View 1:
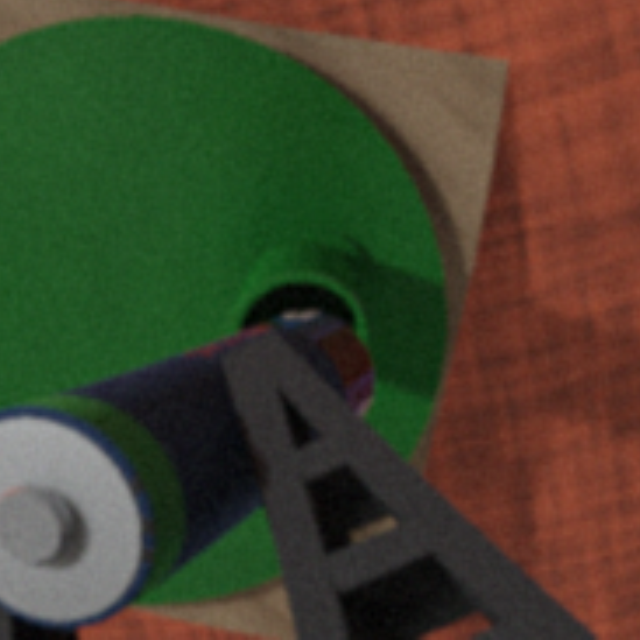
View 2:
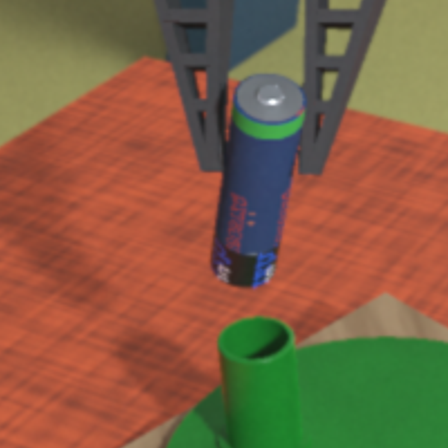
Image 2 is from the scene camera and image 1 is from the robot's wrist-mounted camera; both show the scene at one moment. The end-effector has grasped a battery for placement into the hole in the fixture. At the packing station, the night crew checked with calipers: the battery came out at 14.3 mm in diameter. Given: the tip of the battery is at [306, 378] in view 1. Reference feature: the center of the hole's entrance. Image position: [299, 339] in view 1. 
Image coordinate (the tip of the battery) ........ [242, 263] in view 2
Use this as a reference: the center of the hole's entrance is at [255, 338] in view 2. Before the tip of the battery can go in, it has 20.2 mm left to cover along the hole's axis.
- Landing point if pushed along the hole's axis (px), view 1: [307, 334]
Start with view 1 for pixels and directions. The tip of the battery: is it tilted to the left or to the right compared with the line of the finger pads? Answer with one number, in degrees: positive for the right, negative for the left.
+13
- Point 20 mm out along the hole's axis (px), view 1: [296, 383]
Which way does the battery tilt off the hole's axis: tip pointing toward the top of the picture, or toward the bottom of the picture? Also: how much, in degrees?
Down, 4 degrees
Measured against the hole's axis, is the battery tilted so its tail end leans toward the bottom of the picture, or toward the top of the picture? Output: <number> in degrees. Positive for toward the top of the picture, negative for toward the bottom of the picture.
+4
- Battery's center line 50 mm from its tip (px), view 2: [269, 97]
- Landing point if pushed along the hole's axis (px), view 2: [250, 338]
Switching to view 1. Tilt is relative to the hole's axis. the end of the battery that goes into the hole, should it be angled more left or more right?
left
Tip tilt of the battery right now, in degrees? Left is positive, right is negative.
-17°
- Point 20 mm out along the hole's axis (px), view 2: [248, 265]
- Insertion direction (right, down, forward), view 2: [0.15, 0.79, 0.59]
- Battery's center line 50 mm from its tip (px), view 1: [38, 522]
